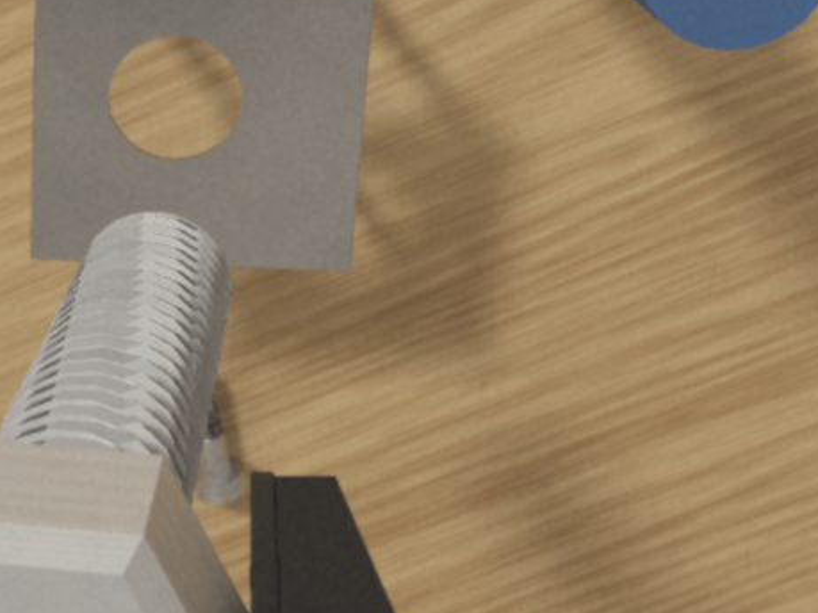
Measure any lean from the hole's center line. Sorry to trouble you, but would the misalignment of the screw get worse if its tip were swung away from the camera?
Yes
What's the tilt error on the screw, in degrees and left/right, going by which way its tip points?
6° right
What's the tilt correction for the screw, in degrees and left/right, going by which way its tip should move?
6° left
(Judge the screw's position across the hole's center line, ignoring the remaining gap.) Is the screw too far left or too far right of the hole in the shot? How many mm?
Left, 2 mm
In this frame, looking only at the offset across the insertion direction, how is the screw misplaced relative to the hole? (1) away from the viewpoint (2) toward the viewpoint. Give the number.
1
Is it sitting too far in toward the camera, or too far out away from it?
Too far out away from it
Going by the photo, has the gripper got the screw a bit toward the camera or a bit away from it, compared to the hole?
A bit away from the camera, 5 mm.
